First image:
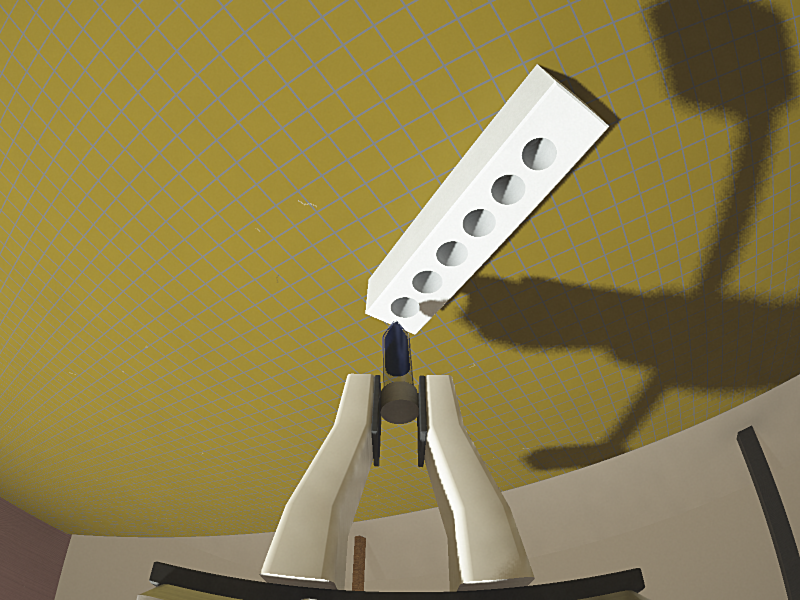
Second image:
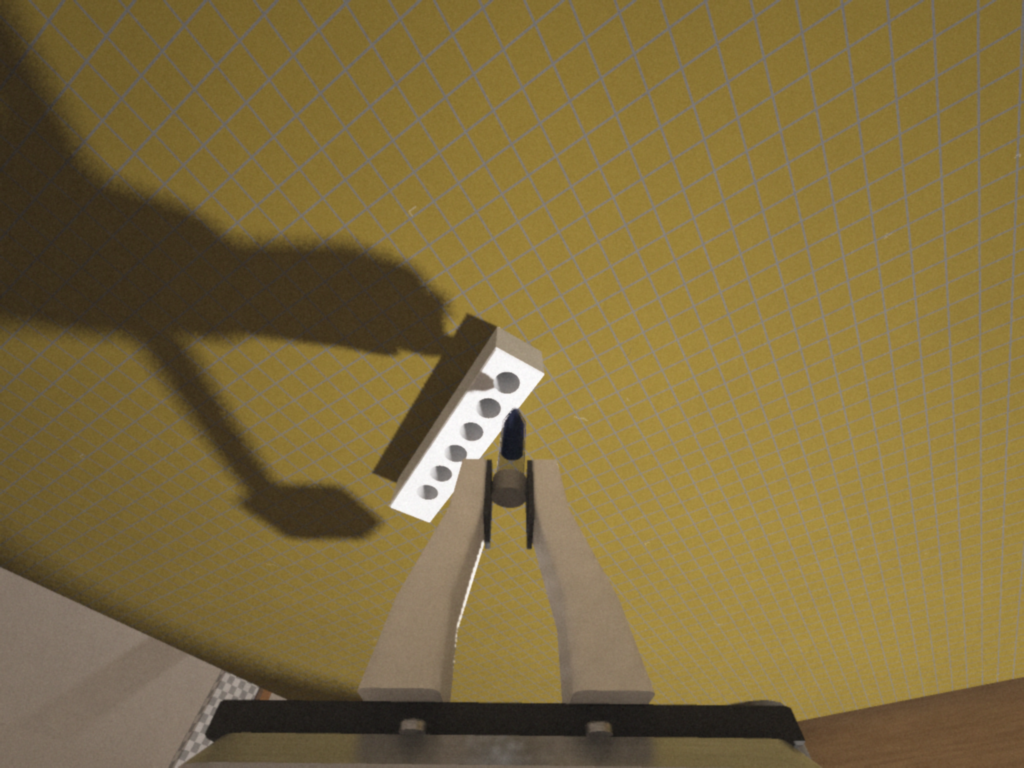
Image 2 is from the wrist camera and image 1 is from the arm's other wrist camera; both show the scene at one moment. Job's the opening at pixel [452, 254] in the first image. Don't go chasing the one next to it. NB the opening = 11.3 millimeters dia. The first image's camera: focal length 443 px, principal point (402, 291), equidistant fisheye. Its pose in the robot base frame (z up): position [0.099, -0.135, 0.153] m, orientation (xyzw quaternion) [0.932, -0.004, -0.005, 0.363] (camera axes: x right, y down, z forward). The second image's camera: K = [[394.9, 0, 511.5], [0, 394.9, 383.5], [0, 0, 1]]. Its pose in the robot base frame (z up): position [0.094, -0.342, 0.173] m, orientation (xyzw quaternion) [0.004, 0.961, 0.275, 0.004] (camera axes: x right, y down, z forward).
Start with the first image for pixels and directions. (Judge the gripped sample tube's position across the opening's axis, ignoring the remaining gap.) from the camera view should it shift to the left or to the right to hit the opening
to the right
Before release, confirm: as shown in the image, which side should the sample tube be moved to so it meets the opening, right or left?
Right
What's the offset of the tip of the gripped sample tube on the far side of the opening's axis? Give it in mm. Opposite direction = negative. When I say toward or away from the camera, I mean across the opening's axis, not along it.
20.4
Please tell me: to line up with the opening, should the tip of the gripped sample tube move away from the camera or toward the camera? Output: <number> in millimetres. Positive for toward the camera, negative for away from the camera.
20.4
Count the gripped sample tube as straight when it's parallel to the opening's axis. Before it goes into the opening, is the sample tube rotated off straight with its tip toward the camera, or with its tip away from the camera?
It's rotated with its tip away from the camera.
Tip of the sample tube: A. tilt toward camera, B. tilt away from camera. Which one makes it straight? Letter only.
A
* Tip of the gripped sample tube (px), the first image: (395, 322)
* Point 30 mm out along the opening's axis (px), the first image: (459, 316)
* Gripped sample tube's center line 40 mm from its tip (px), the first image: (399, 408)
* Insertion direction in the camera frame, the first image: [0.01, -0.68, 0.74]
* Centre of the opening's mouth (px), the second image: (471, 431)
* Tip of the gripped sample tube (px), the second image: (515, 408)
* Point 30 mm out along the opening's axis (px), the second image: (464, 480)
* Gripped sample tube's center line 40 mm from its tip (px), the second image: (508, 494)
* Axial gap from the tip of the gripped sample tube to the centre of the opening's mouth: 12.3 mm
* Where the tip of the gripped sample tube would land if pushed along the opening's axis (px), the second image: (515, 391)
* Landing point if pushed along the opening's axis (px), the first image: (395, 299)
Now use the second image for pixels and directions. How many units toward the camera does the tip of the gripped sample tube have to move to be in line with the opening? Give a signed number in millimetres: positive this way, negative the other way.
-23.4
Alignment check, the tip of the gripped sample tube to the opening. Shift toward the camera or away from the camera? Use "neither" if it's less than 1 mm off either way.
Away
